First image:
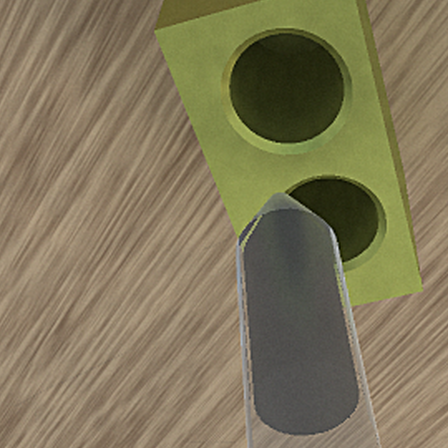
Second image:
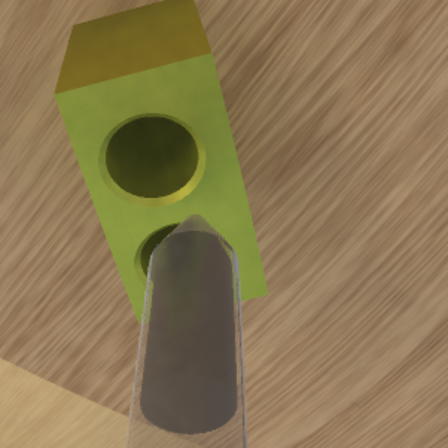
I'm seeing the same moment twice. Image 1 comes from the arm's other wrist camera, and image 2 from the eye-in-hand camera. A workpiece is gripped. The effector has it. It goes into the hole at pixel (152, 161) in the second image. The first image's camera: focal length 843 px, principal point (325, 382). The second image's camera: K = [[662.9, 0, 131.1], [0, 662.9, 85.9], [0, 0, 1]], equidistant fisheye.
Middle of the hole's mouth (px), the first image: (328, 227)
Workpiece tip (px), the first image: (280, 202)
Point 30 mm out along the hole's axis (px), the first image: (330, 297)
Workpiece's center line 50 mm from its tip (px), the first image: (298, 337)
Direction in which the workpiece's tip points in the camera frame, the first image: [-0.11, -0.69, 0.71]
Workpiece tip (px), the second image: (195, 222)
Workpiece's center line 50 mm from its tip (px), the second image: (191, 345)
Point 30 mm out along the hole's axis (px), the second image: (155, 220)
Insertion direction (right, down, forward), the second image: [0.00, -0.38, 0.92]
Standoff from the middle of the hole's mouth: 10.6 mm
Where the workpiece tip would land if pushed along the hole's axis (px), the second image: (192, 202)
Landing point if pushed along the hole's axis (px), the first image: (281, 180)
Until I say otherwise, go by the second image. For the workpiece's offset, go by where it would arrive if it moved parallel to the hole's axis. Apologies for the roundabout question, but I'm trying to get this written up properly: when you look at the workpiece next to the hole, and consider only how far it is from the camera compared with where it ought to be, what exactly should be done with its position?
Move it closer to the camera
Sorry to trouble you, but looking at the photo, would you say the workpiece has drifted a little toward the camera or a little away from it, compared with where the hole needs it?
away
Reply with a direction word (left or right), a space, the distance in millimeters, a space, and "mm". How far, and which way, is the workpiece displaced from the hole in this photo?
right 10.4 mm
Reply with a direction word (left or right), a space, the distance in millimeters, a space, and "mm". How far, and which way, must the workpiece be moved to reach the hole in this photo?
left 10.4 mm
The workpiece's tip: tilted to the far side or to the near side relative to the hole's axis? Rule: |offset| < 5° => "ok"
ok
